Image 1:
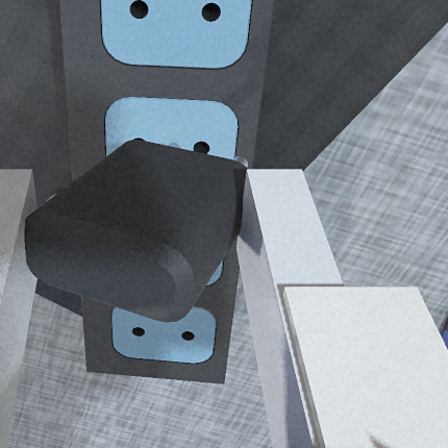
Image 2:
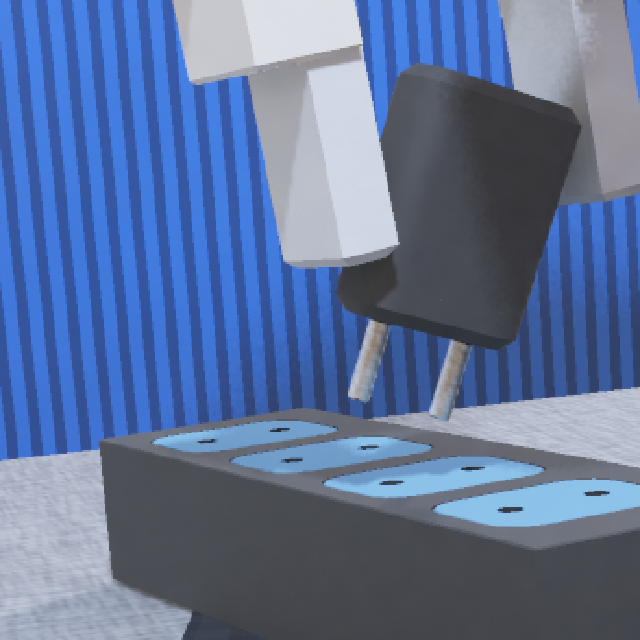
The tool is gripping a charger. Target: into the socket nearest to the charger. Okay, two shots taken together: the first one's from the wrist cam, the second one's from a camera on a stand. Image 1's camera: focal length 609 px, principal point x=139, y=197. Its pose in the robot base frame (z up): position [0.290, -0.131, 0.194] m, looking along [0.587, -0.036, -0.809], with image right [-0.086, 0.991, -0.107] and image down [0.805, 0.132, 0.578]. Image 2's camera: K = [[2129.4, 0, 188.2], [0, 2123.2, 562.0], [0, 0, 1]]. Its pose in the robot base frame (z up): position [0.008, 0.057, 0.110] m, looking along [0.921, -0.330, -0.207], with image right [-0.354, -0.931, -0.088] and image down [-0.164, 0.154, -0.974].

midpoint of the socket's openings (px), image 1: x=169, y=146
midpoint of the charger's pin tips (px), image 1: x=207, y=155
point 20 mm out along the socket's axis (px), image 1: x=165, y=183
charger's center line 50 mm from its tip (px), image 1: x=127, y=240
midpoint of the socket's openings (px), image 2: x=432, y=475
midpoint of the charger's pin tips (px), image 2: x=398, y=409
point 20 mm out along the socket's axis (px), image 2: x=426, y=376
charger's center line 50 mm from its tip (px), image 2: x=474, y=155
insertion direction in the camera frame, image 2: [0.09, 0.97, 0.21]
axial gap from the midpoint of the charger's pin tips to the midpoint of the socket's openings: 15.5 mm
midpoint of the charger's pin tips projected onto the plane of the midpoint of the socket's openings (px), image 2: x=403, y=488
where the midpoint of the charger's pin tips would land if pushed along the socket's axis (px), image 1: x=208, y=128

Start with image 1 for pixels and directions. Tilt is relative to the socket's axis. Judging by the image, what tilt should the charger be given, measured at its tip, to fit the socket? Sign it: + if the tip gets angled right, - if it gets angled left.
-19°

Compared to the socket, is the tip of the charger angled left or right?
Right.

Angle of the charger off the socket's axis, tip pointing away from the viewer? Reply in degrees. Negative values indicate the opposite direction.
+8

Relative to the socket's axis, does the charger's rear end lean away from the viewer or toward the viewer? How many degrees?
toward, 8 deg

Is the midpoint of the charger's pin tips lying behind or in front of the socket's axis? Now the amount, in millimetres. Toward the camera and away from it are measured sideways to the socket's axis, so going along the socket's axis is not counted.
in front, 7.2 mm

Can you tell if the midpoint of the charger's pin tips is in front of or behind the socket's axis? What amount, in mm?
in front, 7.2 mm

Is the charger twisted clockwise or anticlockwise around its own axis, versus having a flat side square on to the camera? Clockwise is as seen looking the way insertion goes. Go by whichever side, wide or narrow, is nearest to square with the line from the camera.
anticlockwise
